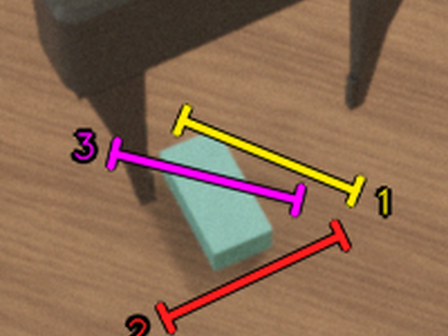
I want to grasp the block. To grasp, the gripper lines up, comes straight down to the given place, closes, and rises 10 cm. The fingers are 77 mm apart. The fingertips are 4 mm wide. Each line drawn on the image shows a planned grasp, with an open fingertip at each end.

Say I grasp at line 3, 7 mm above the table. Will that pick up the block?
Yes
